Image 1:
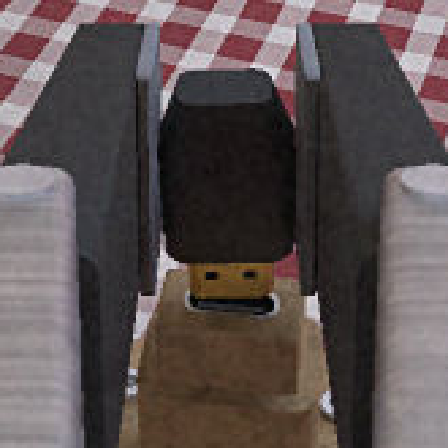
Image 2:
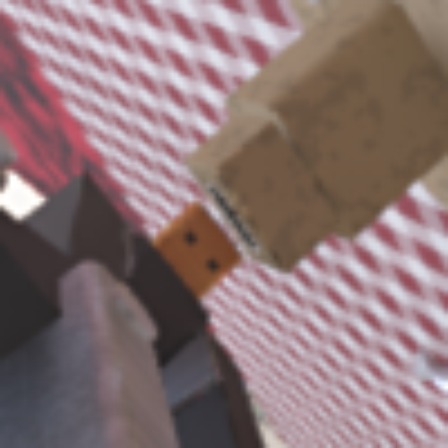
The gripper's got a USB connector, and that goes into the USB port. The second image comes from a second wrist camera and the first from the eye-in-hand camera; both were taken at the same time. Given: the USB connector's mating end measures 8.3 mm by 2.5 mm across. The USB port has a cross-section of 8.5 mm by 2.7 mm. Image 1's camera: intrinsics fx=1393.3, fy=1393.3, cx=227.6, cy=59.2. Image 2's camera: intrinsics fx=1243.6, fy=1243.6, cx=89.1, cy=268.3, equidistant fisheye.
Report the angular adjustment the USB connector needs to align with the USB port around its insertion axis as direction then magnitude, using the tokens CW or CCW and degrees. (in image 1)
CW 7
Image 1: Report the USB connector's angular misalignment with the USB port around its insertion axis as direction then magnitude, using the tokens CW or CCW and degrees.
CCW 7
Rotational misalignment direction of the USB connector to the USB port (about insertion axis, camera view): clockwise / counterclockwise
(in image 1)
counterclockwise
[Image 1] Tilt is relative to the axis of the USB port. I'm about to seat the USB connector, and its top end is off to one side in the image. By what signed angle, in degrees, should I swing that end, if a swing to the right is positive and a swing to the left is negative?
2°
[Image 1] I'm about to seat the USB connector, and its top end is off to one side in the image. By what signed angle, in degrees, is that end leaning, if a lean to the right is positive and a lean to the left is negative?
-2°
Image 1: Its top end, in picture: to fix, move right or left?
right
